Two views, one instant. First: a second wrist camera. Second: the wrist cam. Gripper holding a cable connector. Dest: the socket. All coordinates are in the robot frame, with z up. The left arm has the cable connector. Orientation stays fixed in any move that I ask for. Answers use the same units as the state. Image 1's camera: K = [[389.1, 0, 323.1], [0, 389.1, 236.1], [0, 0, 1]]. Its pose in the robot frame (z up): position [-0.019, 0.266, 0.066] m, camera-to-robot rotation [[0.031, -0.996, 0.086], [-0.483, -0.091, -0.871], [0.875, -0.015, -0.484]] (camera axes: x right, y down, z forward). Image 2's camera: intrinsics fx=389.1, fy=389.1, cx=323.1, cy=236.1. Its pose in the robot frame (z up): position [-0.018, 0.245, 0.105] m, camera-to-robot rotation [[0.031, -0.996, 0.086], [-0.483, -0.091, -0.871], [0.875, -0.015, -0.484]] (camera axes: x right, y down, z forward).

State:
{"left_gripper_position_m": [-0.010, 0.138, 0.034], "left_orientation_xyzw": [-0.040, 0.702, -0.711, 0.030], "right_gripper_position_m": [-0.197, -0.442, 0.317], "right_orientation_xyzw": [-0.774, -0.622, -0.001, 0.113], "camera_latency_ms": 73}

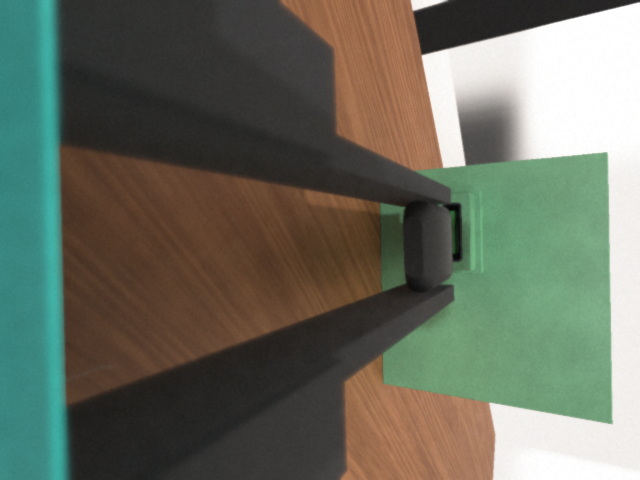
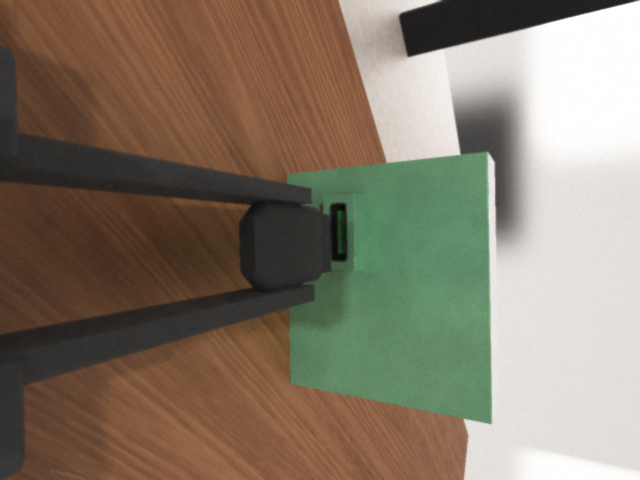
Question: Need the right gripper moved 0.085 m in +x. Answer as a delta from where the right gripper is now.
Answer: [0.085, 0.000, 0.000]
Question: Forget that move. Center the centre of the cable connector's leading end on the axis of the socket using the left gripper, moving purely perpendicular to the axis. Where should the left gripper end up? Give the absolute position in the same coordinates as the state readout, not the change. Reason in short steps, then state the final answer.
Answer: Now at [-0.010, 0.138, 0.034]
Move by [0.004, 0.000, 0.001]
x: -0.010 + 0.004 = -0.006
y: 0.138 + 0.000 = 0.138
z: 0.034 + 0.001 = 0.035
=> [-0.006, 0.138, 0.035]
